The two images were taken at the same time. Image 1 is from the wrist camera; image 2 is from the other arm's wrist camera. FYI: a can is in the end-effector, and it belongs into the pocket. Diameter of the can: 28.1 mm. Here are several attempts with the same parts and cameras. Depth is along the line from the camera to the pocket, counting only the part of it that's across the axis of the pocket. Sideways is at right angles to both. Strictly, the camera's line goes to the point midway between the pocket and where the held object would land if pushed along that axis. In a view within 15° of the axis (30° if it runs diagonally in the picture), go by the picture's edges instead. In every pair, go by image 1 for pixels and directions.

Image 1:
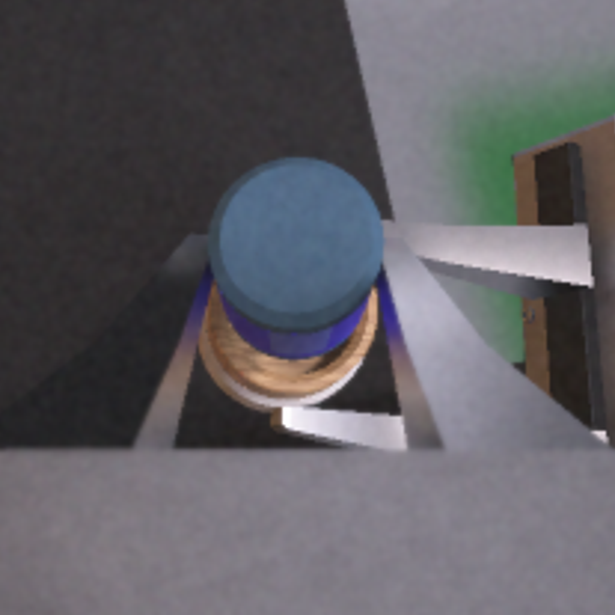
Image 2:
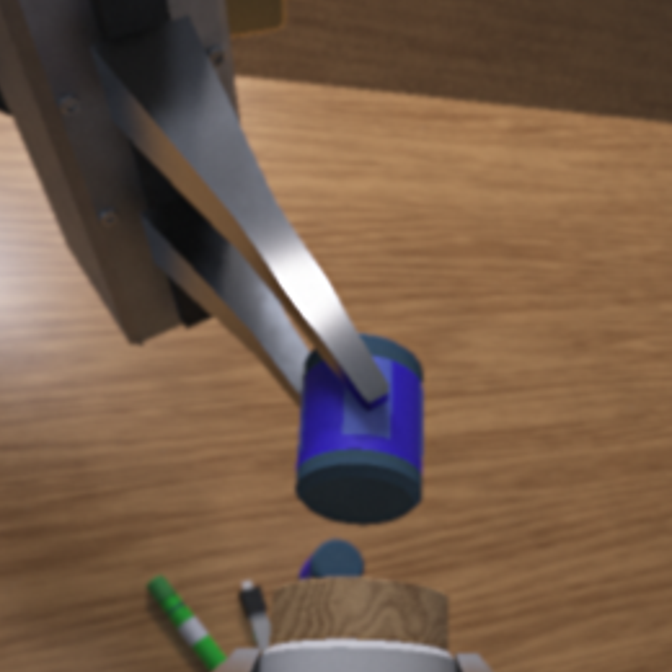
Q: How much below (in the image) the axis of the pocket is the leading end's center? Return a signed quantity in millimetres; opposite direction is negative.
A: 1
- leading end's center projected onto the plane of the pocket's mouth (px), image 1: x=281, y=310

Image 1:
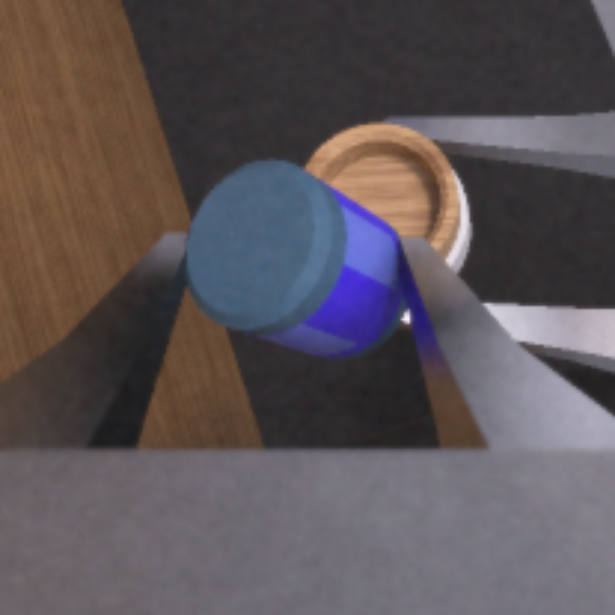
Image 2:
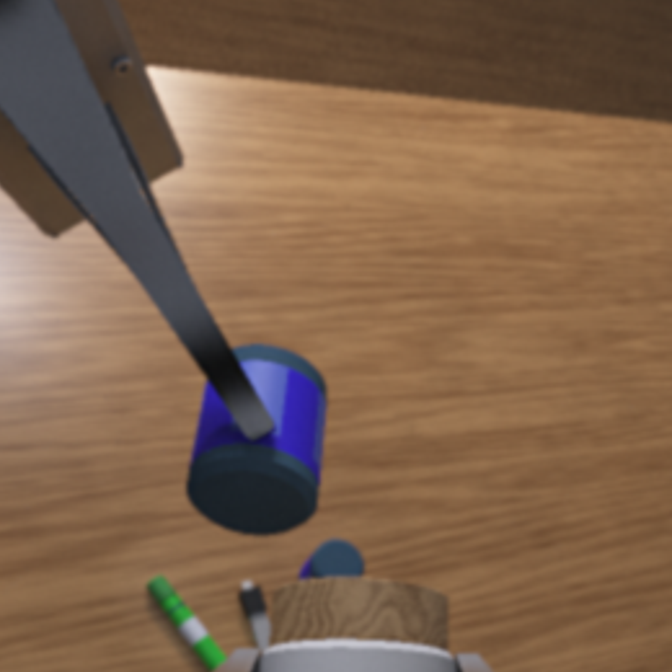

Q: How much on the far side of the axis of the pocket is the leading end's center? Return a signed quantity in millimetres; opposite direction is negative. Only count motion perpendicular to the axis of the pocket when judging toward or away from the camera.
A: -20

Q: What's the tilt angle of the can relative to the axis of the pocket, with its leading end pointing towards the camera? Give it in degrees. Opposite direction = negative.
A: 9
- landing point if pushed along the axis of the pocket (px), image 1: x=366, y=308
